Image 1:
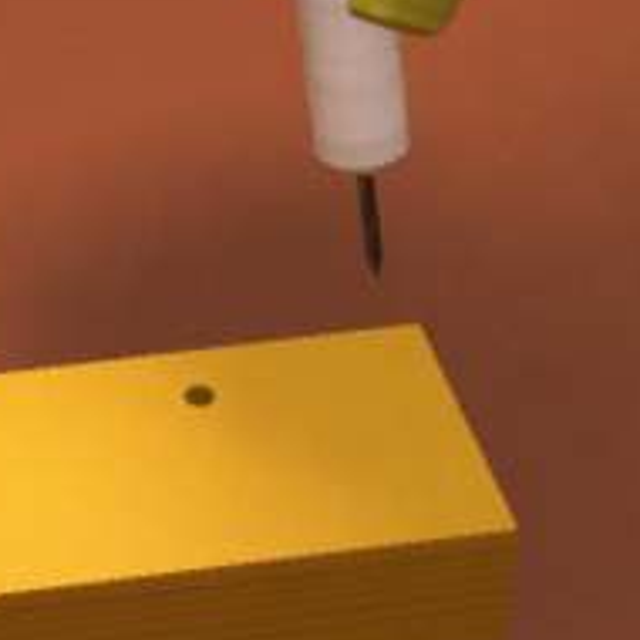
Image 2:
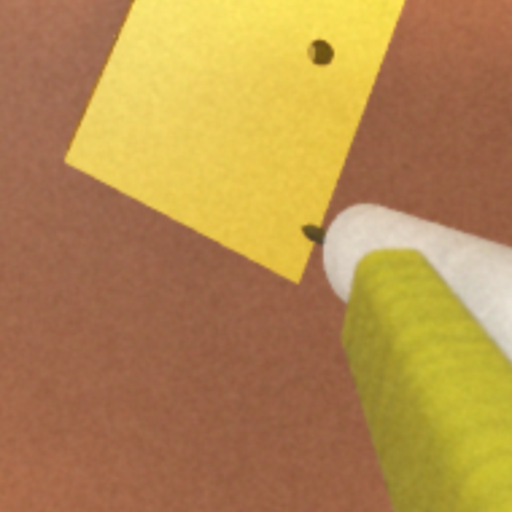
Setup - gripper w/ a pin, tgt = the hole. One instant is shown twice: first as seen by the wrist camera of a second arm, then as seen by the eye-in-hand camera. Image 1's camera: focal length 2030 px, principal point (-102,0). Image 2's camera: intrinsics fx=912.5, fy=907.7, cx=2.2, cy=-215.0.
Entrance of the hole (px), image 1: (199,396)
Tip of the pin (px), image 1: (377,277)
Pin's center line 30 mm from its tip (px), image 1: (350,43)
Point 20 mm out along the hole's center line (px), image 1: (200,262)
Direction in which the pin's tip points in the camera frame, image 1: [0.19, 0.91, 0.37]
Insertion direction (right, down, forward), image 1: [0.07, 0.85, 0.52]
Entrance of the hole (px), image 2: (320,52)
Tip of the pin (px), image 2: (301,227)
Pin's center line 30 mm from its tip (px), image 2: (442,289)
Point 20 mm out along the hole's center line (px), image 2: (362,55)
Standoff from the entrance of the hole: 12.7 mm
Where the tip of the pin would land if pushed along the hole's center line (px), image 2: (279,208)
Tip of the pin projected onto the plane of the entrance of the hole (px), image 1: (371,361)
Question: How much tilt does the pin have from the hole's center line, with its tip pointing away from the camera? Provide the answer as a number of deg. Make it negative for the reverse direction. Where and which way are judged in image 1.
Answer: -8
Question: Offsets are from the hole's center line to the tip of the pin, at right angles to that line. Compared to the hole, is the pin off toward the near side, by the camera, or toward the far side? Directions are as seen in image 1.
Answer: Toward the far side, 8.2 mm.
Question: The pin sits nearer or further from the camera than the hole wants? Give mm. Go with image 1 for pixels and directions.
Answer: Further, 8.2 mm.
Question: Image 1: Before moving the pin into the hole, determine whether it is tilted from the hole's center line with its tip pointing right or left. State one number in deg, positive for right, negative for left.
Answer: 8
